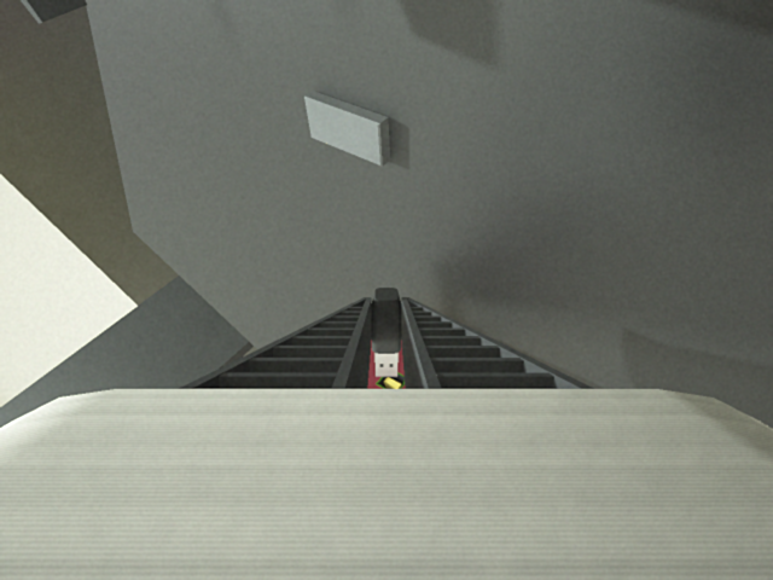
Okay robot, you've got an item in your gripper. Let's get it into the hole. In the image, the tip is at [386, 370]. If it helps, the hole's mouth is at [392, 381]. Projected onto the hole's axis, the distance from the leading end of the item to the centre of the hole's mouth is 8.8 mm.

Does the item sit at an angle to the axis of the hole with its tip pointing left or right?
left
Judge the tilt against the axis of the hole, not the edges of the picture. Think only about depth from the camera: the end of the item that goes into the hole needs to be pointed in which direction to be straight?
Away from the camera
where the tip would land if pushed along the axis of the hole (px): [389, 384]
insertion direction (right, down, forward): [0.13, 0.71, 0.69]
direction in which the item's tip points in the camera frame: [0.00, 0.83, 0.56]
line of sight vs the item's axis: 47°
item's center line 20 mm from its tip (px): [386, 327]
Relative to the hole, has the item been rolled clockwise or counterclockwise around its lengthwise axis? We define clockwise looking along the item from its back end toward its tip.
counterclockwise
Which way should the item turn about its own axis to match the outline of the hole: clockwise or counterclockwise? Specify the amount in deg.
38° clockwise
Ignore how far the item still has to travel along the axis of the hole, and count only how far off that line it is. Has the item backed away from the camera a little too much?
No
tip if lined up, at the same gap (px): [389, 367]
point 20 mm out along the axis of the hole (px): [385, 348]
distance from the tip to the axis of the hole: 1.7 mm
